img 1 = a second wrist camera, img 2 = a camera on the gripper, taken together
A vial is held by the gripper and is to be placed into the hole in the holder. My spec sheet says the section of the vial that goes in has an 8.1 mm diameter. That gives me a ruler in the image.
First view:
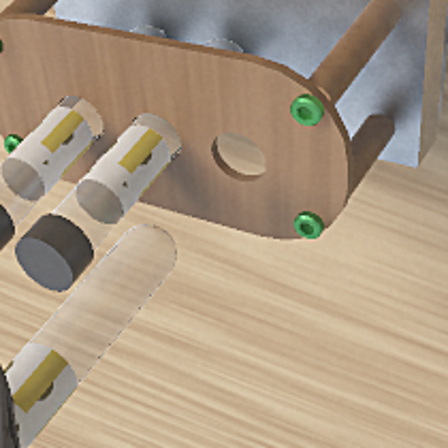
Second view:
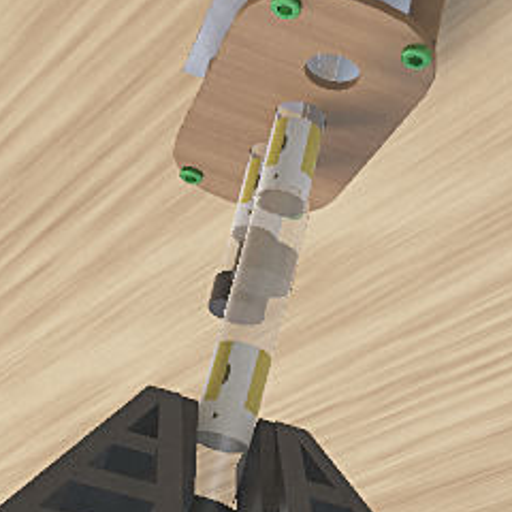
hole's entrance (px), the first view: [238, 157]
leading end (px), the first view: [161, 236]
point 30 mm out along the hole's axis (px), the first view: [130, 290]
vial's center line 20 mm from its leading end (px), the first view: [80, 332]
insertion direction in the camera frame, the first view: [0.58, -0.66, 0.47]
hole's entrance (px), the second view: [331, 72]
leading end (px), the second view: [288, 188]
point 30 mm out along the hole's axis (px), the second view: [291, 245]
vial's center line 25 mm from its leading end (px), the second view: [246, 341]
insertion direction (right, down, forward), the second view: [0.23, -0.93, 0.28]
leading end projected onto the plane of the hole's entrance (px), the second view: [317, 66]
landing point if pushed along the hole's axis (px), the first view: [237, 143]
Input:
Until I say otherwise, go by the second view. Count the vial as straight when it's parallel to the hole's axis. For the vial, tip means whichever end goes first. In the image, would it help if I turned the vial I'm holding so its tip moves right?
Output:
No
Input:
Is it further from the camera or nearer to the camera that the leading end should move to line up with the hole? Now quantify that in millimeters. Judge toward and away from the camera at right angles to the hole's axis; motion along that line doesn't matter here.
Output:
1 mm further
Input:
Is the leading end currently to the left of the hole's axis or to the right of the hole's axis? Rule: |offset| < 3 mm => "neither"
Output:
neither
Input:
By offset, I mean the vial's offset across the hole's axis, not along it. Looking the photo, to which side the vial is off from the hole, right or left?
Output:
Left
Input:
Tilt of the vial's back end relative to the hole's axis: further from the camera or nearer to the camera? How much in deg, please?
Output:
0 degrees
